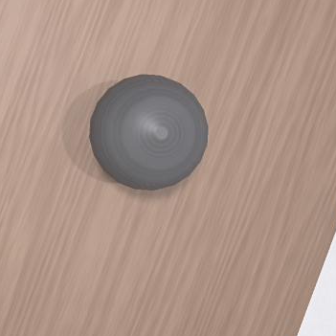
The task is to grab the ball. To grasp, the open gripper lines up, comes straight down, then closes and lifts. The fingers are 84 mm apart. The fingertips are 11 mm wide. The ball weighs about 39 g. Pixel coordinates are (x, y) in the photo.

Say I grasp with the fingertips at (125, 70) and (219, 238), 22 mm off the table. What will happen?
It's held firmly, and lifts cleanly.
